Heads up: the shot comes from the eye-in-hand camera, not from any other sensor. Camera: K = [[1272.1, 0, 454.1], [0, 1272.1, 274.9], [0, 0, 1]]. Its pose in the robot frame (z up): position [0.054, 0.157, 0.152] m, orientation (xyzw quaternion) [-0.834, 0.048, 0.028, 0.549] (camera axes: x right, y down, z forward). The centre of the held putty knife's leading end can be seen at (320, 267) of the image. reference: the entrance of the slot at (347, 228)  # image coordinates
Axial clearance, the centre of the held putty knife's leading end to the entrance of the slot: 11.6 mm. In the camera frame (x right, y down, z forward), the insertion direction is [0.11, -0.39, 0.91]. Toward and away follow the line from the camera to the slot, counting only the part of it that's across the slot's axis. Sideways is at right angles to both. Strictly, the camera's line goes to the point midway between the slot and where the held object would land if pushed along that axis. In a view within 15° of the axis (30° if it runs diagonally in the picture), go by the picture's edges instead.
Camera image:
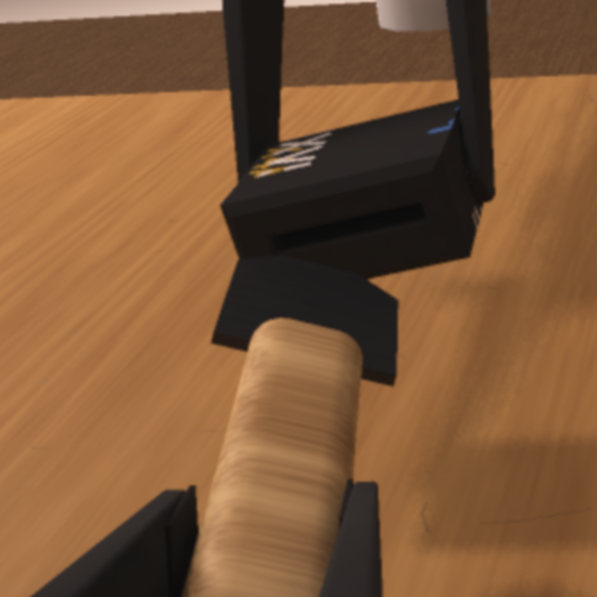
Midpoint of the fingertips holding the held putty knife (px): (274, 531)
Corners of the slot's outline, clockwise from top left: (270, 237), (420, 203), (425, 219), (276, 252)
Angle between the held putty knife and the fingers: 15°
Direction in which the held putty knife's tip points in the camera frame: [-0.03, -0.38, 0.92]
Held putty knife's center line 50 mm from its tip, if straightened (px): (245, 408)
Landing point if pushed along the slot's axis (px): (333, 242)
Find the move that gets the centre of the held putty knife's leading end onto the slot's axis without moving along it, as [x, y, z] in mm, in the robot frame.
[2.8, -0.4, 2.5]
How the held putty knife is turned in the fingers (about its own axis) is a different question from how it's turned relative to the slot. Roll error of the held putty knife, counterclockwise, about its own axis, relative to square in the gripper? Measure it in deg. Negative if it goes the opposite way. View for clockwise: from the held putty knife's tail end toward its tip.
-18
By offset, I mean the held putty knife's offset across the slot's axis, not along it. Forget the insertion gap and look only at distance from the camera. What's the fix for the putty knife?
Move it toward the camera.
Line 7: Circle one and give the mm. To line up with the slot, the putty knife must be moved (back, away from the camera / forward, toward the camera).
Forward, toward the camera, 4 mm
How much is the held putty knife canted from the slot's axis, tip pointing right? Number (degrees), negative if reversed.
-7
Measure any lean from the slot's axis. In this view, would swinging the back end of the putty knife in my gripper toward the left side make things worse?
No
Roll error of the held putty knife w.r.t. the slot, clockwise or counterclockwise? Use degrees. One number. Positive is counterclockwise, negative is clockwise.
-31
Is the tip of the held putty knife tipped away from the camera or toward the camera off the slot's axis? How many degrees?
Away, 4°
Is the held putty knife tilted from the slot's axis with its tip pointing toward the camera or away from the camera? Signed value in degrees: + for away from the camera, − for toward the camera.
4
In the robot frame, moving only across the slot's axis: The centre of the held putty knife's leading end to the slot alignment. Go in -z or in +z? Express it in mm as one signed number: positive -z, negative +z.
-3
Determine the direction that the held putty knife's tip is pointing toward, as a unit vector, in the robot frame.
[0.02, 1.00, -0.01]
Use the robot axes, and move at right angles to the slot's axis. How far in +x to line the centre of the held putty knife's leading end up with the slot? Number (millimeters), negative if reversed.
3
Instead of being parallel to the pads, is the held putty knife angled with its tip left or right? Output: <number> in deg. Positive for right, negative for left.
0
